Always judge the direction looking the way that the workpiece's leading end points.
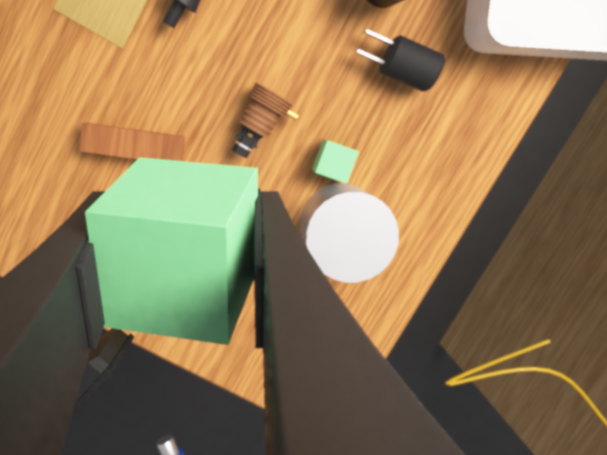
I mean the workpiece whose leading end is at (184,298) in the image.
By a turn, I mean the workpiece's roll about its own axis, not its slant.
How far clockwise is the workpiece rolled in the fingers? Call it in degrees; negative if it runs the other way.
12.7

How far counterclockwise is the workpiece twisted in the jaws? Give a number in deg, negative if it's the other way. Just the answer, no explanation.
-12.7
